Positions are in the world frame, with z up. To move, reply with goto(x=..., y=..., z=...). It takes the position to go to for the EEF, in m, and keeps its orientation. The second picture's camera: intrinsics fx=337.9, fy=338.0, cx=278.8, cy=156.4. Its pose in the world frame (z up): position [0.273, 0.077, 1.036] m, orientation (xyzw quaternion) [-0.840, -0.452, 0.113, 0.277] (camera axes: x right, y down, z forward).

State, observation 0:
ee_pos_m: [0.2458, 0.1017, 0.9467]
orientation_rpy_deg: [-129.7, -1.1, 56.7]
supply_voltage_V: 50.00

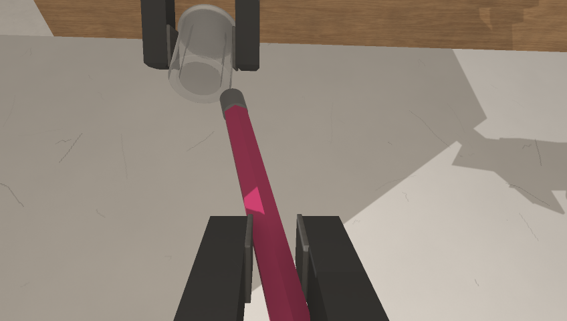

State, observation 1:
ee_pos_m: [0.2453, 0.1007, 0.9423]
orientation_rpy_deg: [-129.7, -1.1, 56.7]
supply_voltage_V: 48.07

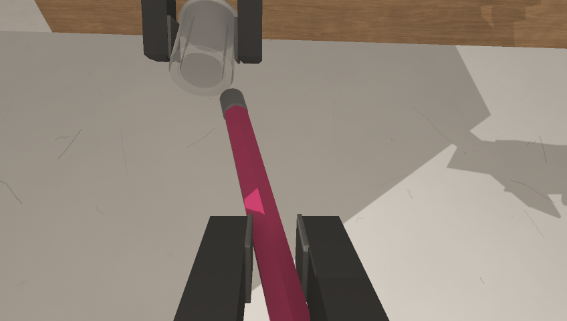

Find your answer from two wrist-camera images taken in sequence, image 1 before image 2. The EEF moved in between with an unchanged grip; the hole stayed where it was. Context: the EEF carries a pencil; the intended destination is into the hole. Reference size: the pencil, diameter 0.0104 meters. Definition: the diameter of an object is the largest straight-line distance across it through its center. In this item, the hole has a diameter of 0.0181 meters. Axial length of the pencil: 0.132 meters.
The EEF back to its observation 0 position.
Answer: goto(x=0.2458, y=0.1017, z=0.9467)

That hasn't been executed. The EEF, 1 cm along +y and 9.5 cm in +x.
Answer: goto(x=0.3403, y=0.1107, z=0.9423)
